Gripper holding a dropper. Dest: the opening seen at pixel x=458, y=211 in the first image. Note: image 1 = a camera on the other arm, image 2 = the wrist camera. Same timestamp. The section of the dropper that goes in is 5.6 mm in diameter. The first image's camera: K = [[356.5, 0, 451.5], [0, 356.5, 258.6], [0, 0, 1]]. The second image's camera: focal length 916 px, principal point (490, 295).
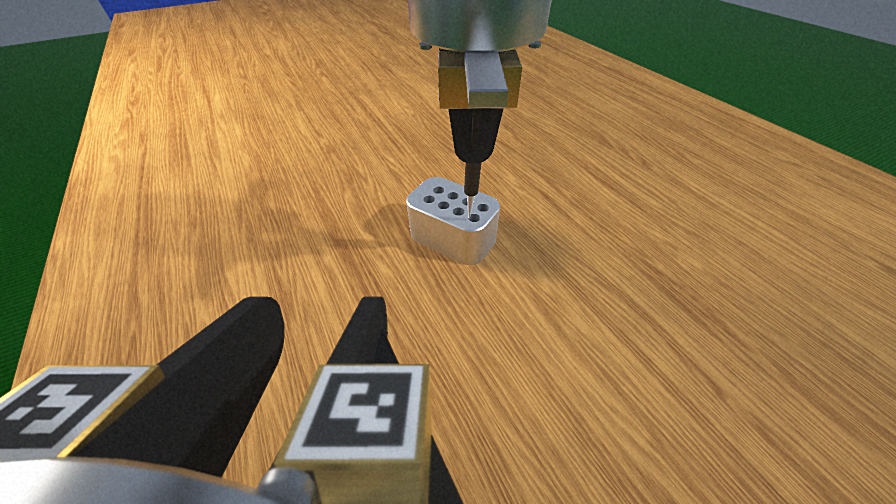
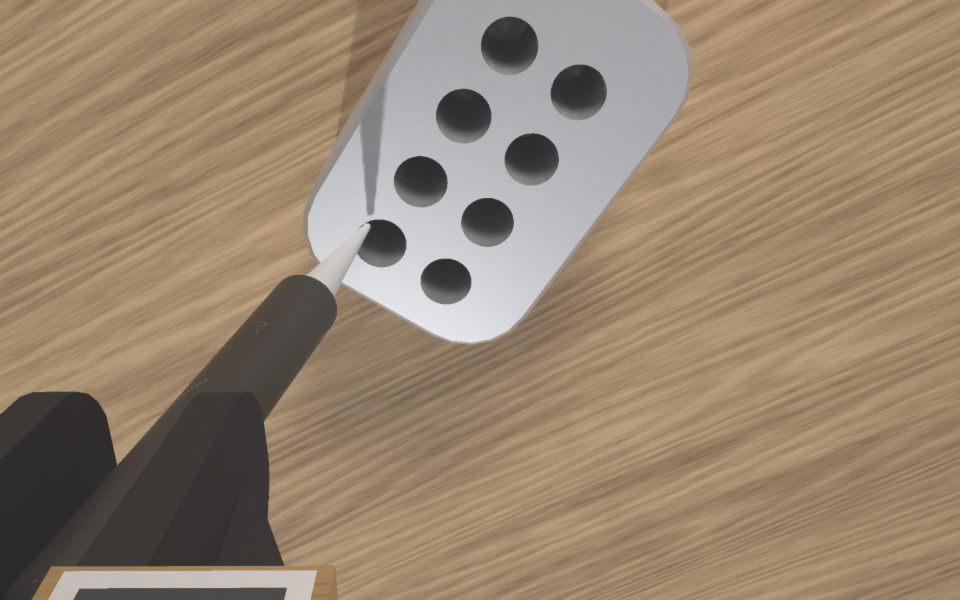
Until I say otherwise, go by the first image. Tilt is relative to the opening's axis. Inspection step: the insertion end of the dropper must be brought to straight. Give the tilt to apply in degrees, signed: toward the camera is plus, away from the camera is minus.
11.0°
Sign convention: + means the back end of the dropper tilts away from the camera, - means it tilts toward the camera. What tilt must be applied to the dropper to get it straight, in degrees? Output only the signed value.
+11.0
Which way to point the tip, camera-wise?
Toward the camera.
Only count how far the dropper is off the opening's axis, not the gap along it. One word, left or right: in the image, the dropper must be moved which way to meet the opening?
left
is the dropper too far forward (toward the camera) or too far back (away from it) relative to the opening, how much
too far forward, 8.4 mm
